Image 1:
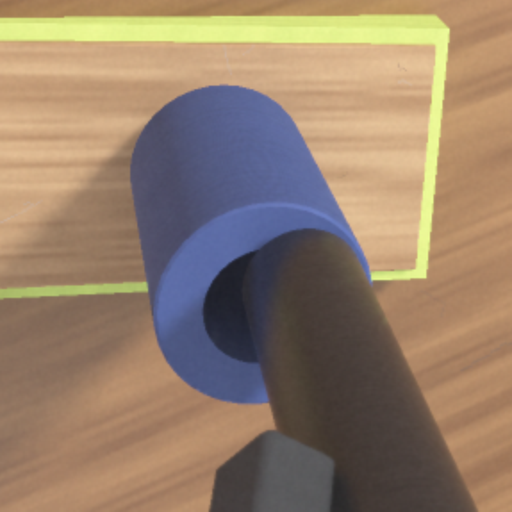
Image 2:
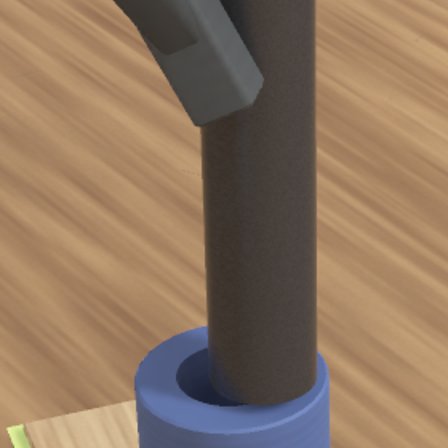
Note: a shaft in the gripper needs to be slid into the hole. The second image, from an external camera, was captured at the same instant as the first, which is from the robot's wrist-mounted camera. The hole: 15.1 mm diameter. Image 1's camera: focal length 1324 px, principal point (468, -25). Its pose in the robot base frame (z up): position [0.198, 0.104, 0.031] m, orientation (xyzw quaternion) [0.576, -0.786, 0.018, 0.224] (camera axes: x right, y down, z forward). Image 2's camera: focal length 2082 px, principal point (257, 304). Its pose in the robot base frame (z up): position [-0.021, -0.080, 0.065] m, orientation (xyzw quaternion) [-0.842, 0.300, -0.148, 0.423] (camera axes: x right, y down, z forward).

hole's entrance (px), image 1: (266, 306)
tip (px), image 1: (303, 285)
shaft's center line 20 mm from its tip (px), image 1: (332, 366)
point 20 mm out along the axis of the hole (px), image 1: (295, 393)
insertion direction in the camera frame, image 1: [-0.30, -0.23, 0.93]
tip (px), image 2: (263, 375)
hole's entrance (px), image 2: (231, 374)
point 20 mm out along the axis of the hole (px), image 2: (225, 247)
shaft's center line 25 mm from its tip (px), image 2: (259, 210)
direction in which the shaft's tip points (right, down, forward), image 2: [0.02, 0.86, 0.51]
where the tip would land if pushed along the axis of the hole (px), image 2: (263, 385)
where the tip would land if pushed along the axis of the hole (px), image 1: (300, 279)
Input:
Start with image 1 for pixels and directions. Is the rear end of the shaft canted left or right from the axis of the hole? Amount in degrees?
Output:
1.0° left
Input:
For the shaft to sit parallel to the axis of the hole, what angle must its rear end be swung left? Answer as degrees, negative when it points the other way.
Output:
-1.0
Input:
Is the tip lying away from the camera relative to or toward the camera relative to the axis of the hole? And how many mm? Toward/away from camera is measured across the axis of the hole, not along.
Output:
1.5 mm toward
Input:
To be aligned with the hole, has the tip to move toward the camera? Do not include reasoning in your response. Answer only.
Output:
no
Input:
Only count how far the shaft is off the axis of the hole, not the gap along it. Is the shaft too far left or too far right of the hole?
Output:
right
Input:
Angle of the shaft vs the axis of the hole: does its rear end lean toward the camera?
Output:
yes
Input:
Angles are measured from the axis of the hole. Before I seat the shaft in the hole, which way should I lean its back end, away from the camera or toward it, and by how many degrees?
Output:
Away from the camera, by 1.8 degrees.
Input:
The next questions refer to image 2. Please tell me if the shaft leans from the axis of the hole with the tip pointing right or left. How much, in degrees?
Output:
0.7° left
